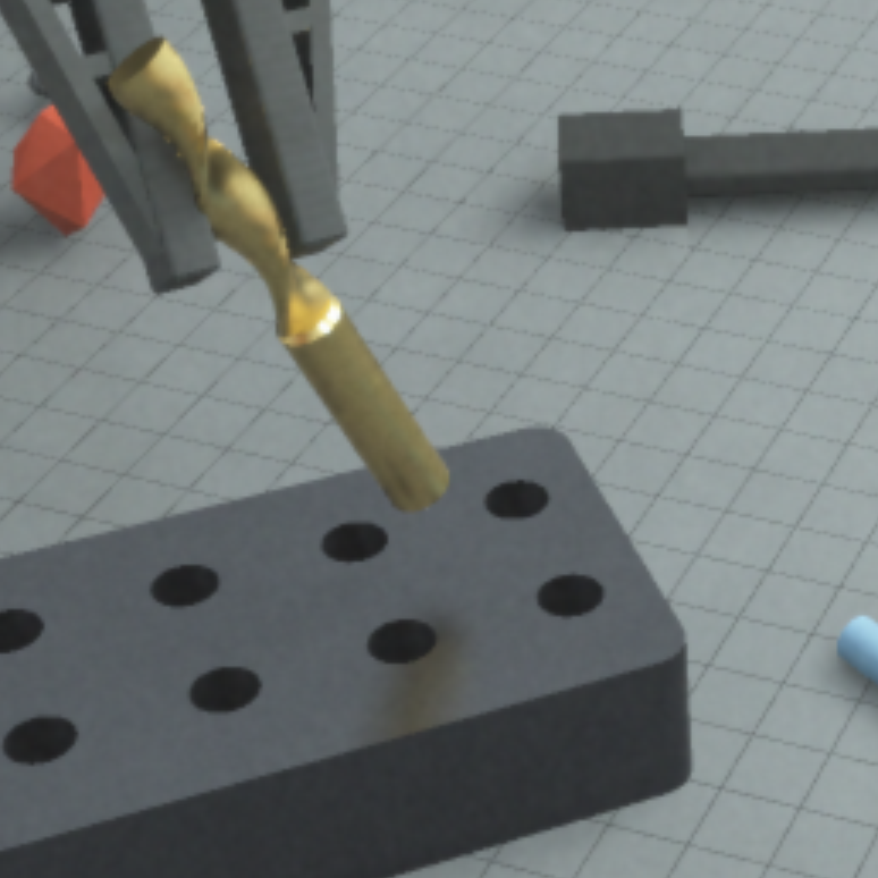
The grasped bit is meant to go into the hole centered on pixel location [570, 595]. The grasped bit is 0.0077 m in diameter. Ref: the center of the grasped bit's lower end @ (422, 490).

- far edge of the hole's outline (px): (567, 574)
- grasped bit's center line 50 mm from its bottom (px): (228, 198)
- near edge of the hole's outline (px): (573, 616)
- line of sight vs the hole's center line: 51 degrees
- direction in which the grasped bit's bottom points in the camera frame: [0.28, 0.66, 0.70]
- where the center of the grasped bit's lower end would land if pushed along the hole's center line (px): (429, 559)
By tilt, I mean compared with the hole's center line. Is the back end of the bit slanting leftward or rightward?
It slants leftward.
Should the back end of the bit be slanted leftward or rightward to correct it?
It should be slanted rightward.
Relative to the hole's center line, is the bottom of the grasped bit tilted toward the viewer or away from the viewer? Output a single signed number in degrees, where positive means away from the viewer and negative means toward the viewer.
10
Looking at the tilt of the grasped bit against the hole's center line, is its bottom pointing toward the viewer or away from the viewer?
away
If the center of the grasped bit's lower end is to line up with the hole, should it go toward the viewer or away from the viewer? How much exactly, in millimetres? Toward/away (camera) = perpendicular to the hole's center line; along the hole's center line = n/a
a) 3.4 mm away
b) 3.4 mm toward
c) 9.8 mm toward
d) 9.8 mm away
c
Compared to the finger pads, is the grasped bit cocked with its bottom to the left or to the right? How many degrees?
right, 21 degrees
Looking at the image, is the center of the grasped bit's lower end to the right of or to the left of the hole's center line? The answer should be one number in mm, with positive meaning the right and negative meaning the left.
-16.0
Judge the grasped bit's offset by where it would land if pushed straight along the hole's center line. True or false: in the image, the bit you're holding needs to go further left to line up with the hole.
False
